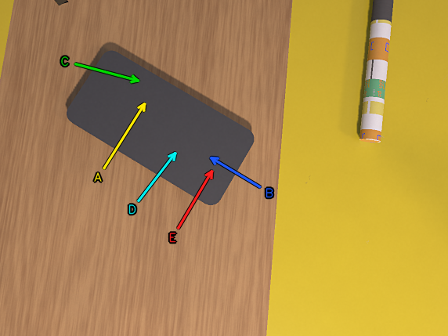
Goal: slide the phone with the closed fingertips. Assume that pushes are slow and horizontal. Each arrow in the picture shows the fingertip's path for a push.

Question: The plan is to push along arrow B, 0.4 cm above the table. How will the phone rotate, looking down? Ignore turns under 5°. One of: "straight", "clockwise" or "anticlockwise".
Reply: straight
